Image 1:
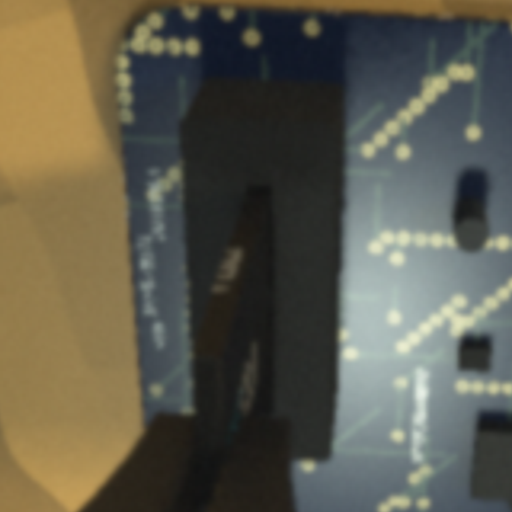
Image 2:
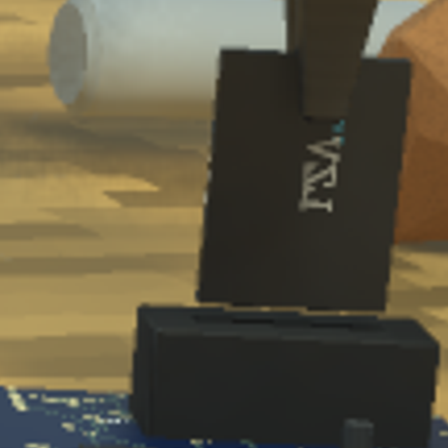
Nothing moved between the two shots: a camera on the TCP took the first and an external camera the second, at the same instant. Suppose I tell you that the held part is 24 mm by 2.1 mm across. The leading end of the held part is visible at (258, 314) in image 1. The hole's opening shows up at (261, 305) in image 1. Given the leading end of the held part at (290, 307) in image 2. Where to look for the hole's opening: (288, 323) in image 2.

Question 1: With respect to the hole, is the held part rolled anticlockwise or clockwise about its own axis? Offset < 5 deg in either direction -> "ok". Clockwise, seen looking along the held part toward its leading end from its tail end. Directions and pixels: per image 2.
ok
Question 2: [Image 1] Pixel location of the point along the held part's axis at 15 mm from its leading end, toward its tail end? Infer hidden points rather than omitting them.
(239, 390)
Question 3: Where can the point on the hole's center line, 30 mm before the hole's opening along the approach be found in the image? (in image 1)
(218, 473)
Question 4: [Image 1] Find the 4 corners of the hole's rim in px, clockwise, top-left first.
(246, 184), (272, 186), (274, 413), (250, 412)
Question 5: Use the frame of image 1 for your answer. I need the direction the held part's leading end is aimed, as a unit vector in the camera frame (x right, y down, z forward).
[0.02, -0.53, 0.85]
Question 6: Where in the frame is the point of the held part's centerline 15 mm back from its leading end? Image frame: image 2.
(302, 189)
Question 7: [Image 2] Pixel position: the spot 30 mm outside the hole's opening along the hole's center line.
(313, 86)
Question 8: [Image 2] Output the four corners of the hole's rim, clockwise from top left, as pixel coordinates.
(191, 316), (381, 326), (385, 330), (195, 320)
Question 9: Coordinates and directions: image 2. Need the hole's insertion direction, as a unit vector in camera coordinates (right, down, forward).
[-0.09, 0.96, 0.27]
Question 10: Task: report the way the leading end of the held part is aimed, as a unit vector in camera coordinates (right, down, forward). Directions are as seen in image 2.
[-0.09, 0.96, 0.27]
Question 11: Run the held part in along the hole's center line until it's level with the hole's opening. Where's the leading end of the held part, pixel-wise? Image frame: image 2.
(288, 323)
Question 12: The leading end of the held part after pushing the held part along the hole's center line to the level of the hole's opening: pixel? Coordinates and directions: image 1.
(261, 305)
